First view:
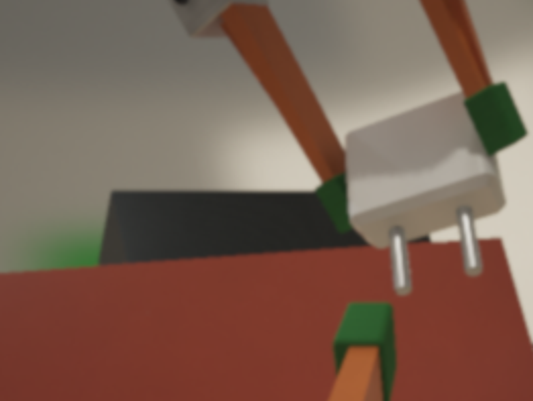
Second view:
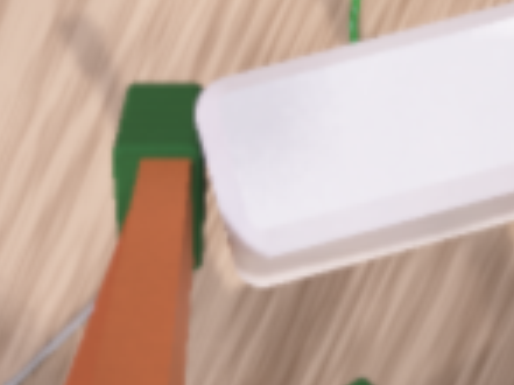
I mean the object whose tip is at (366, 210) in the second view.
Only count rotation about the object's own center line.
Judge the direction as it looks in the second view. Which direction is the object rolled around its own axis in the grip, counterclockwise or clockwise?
Counterclockwise
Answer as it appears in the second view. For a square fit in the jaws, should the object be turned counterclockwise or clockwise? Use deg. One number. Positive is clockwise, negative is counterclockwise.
14.9
